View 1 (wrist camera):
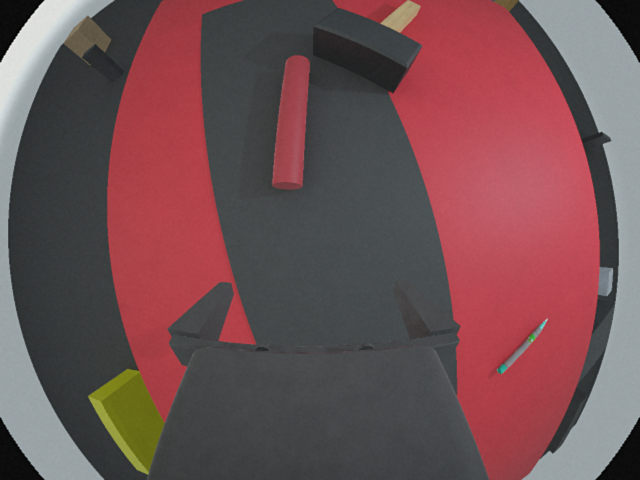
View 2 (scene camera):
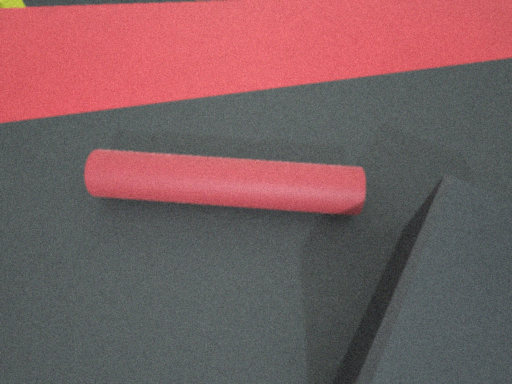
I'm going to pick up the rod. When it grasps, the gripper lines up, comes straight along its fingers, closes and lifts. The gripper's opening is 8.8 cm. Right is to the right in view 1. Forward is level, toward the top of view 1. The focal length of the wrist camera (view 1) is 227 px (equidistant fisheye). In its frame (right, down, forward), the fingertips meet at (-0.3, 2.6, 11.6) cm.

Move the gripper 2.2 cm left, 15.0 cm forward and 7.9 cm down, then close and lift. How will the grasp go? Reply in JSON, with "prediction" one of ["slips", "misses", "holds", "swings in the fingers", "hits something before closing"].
{"prediction": "holds"}

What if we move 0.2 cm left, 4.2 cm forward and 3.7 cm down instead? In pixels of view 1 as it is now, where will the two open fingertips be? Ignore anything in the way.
(247, 217) and (373, 217)

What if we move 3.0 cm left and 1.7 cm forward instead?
(185, 255) and (341, 256)
